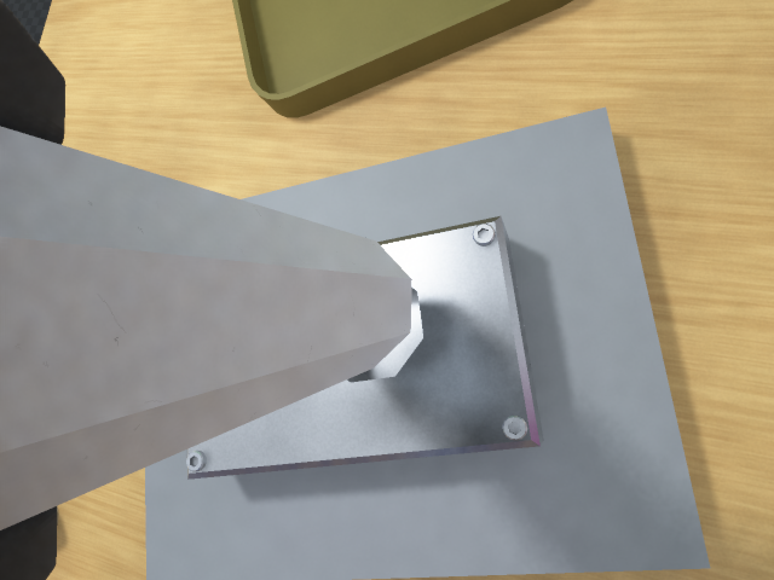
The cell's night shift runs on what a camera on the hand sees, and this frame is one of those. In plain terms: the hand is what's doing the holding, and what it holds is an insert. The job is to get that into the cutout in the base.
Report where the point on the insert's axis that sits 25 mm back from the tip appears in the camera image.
(310, 306)

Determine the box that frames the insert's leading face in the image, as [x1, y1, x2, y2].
[299, 246, 408, 361]

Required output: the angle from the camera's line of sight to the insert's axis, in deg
20

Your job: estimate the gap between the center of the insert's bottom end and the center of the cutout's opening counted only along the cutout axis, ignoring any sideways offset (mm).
26.3

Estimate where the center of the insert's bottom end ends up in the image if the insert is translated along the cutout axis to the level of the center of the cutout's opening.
(384, 317)

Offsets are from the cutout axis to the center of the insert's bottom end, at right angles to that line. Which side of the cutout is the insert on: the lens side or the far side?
the lens side

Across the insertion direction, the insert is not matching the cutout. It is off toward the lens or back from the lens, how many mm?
Toward the lens, 4.7 mm.

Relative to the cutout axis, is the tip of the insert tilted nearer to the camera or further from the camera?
Further

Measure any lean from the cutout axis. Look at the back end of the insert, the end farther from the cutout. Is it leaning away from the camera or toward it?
Toward it

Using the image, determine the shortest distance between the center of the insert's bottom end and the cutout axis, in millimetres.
5.9
